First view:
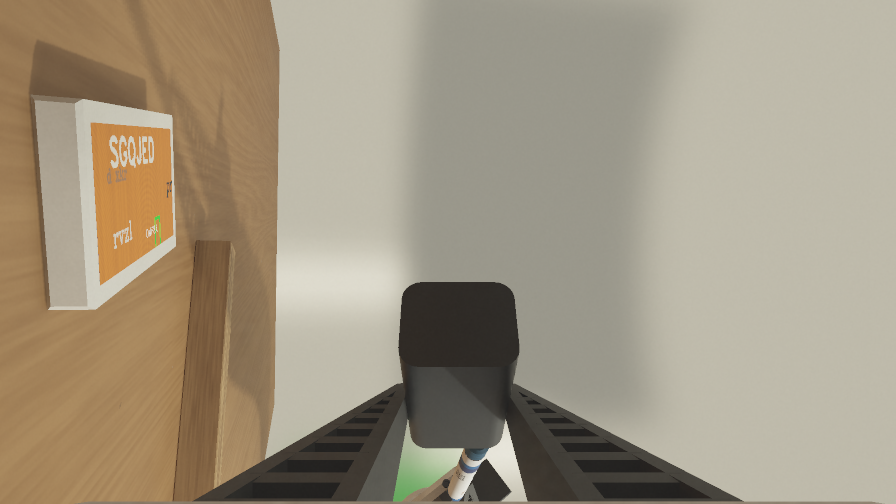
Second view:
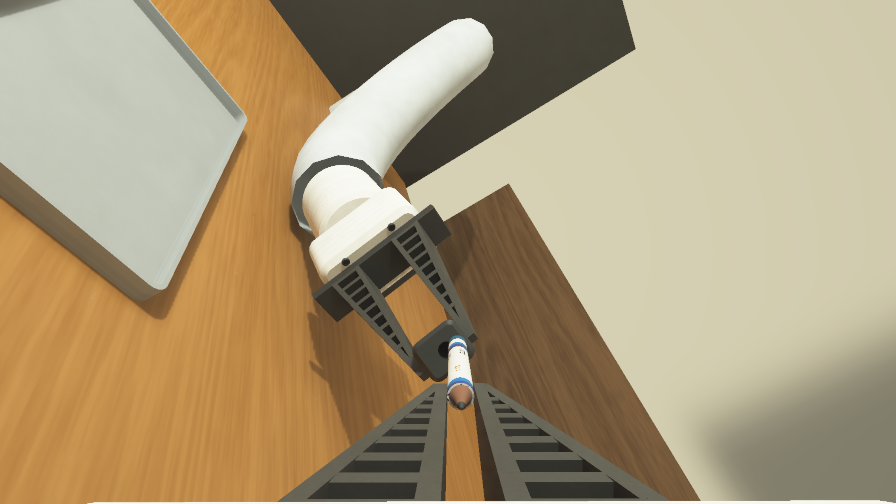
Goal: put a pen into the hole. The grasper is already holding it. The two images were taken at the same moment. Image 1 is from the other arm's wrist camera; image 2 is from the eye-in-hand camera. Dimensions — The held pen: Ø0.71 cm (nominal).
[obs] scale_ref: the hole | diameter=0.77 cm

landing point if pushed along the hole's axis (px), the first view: [482, 412]
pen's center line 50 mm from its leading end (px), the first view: [461, 478]
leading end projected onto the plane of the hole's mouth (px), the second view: [456, 341]
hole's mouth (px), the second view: [446, 350]
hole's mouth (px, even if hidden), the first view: [460, 410]

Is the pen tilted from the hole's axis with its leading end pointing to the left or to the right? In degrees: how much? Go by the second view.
right, 0.4 degrees
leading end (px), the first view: [479, 441]
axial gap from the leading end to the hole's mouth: 21.3 mm
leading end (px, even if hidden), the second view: [457, 343]

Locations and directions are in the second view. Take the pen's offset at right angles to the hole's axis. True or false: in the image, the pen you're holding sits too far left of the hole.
False

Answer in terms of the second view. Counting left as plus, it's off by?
-4.4 mm
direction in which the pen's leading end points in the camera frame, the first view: [0.08, -0.57, -0.81]

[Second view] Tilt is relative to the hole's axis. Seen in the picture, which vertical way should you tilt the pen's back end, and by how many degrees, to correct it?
Up, 7.2°
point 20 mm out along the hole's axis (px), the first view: [459, 438]

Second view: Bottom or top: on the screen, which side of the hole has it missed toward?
top

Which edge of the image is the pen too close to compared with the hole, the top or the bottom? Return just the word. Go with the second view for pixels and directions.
top
